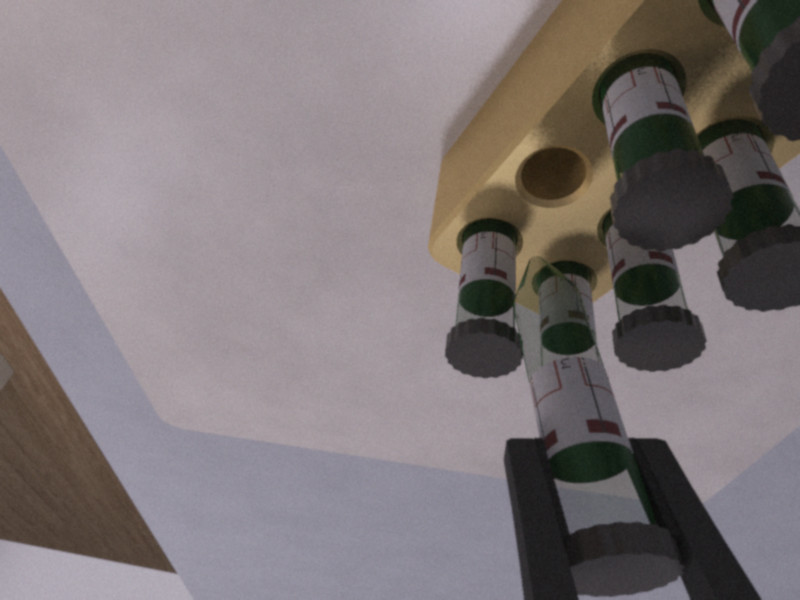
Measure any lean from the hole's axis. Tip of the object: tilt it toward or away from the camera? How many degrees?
Toward, 2°

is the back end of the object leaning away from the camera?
no

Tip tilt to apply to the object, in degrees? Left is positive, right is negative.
-9°

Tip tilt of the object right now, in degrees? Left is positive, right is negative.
+9°

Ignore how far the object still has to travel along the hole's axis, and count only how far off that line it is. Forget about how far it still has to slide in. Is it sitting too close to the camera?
No

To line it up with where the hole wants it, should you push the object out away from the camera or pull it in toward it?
Pull in

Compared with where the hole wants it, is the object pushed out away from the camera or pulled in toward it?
Pushed out

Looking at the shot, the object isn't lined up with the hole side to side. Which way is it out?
Left

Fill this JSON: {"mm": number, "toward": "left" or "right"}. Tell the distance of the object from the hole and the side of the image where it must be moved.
{"mm": 5.8, "toward": "right"}

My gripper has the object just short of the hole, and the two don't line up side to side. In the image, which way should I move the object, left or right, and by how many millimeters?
Right, 5.8 mm
